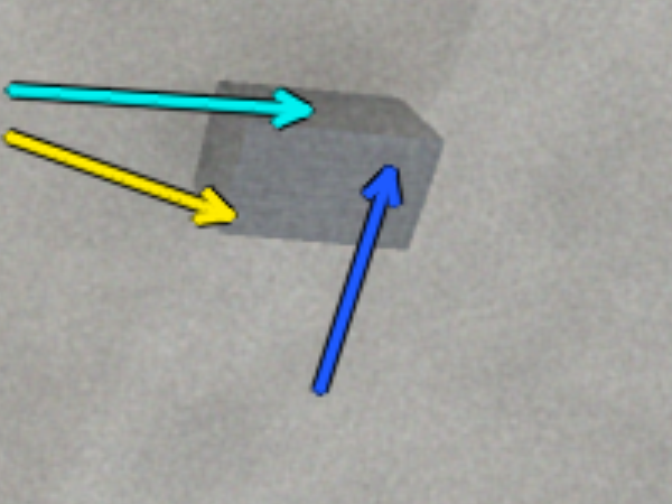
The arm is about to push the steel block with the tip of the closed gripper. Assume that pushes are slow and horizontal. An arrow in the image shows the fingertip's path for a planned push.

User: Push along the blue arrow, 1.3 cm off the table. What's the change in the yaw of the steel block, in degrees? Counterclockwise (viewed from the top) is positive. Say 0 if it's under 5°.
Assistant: 36
